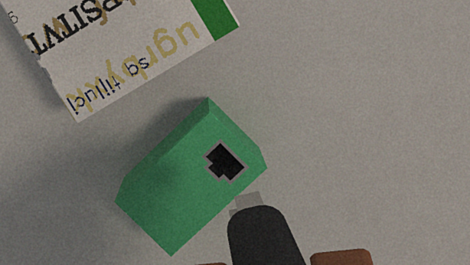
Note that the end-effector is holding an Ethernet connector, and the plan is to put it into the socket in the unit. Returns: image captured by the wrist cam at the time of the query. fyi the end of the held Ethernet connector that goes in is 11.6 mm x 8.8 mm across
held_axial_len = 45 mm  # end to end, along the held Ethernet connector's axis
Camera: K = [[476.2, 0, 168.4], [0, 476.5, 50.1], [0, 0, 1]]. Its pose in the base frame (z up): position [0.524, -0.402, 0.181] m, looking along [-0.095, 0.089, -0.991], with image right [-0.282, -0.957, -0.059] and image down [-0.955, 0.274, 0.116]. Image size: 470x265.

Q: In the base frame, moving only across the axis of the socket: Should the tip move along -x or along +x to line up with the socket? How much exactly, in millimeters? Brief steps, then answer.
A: Move right ≈ -4.4 mm, along [-0.08, -1.00, 0.00]
Move farther from the camera ≈ -1.2 mm, along [-1.00, 0.08, 0.00]
x: -4.4 × -0.08 + -1.2 × -1.0 = 1.6 mm
Answer: +x, 1.6 mm
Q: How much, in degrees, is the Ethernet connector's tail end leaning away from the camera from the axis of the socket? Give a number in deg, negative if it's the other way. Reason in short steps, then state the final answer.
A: Tip at (251, 214)
20 mm back along its center line: (263, 254)
If it were straight, that would be at (261, 255)
The difference has a component of 0.7 px closer to the camera
At about 4.32 px/mm, that's 0.7 / 4.32 = 0.2 mm
Its tail end leans asin(0.2 / 20) = 1° that way, so its tip points farther from the camera
Answer: -1
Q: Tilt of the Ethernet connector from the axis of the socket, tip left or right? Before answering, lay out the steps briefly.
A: Tip at (251, 214)
20 mm back along its center line: (263, 254)
If it were straight, that would be at (261, 255)
The difference has a component of 2.5 px right
At about 4.58 px/mm, that's 2.5 / 4.58 = 0.5 mm
Its tail end leans asin(0.5 / 20) = 1° that way, so its tip points left
Answer: Left
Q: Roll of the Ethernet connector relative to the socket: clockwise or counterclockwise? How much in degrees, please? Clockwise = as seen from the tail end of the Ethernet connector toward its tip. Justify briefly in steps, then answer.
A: Across its tip, its midline runs from (234, 217) to (267, 210)
Matched to the socket, that would run from (239, 225) to (263, 202)
So it's rolled about 31° clockwise
Answer: Clockwise, 31°
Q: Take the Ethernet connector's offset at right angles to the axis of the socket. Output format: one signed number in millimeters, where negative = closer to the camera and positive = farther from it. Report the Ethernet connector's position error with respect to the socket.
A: 1.2
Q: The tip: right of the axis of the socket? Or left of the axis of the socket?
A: Right
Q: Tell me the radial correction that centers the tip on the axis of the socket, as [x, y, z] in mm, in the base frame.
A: [1.6, 4.3, 0.0]
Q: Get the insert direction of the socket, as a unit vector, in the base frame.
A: [0.00, 0.00, -1.00]
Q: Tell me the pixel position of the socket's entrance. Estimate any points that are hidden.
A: (225, 161)
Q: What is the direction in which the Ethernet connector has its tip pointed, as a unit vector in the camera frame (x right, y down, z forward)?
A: [0.03, -0.10, 0.99]
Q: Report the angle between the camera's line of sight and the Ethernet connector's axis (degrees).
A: 26°
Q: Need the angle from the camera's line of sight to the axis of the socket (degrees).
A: 20°
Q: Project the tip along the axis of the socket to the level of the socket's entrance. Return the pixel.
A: (238, 162)
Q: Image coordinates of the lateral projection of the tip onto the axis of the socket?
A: (233, 212)
